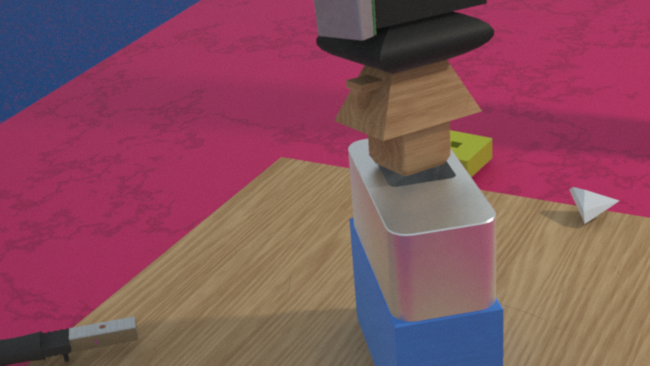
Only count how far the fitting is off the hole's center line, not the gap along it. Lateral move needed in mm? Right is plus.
2.1 mm
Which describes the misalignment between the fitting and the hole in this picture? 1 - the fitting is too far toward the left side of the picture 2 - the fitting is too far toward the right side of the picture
1
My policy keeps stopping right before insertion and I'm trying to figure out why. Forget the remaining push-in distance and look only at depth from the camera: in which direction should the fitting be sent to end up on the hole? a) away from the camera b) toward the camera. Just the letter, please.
b
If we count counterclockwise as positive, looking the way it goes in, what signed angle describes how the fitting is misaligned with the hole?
24°
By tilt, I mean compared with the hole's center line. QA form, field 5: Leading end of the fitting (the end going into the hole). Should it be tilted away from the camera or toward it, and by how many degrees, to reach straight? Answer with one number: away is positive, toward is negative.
5°
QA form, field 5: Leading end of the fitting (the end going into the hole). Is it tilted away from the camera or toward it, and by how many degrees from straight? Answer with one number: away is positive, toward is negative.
-5°
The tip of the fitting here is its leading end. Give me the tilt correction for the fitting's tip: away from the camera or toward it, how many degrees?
Away from the camera, 5°
